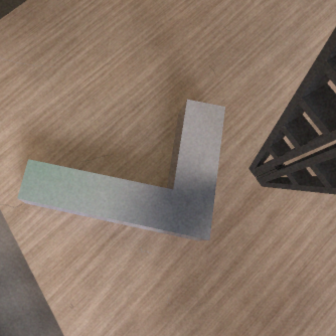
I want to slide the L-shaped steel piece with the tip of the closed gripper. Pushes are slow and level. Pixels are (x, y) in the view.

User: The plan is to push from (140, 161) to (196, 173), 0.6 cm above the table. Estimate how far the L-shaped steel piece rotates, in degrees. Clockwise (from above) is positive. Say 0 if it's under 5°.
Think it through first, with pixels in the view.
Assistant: In the view, it goes mostly right.
The center of mass is at (143, 183).
The push's line passes above the center of mass.
Pushing right, above the center of mass, turns it clockwise.
Answer: 8
